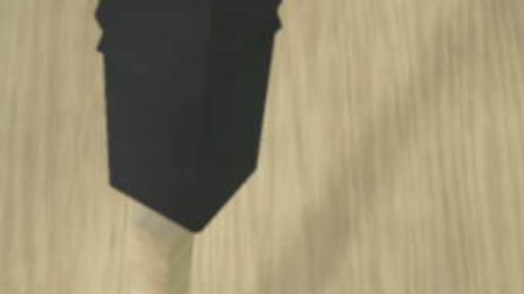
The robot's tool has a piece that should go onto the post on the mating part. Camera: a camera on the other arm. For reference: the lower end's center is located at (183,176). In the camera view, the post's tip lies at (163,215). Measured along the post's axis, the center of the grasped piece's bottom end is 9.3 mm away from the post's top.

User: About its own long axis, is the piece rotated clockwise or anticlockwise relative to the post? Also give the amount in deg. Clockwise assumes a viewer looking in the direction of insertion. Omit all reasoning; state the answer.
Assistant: 0 degrees
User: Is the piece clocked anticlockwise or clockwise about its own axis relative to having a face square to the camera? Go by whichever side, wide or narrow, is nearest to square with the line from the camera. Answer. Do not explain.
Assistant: Clockwise
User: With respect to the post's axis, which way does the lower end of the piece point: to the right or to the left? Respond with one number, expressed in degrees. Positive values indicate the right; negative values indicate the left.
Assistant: +1
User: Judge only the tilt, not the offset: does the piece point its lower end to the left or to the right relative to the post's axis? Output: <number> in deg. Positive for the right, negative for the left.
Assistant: +1
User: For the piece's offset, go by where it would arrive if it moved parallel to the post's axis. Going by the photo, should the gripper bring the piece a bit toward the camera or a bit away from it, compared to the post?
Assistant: A bit away from the camera, 1 mm.
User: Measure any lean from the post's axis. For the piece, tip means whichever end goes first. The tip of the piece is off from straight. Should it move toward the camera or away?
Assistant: away
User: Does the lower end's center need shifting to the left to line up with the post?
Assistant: Yes
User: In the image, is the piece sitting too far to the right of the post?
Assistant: Yes
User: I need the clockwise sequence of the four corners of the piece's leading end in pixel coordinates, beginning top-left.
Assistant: (170,119), (260,167), (197,238), (105,185)
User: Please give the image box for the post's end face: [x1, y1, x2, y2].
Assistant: [129, 186, 197, 244]
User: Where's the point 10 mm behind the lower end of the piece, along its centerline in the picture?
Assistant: (187,99)
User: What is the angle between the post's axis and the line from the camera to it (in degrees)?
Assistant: 33
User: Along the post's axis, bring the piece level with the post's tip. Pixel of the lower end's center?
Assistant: (178,228)
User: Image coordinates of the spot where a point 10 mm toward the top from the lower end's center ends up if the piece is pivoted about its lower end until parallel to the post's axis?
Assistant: (189,110)
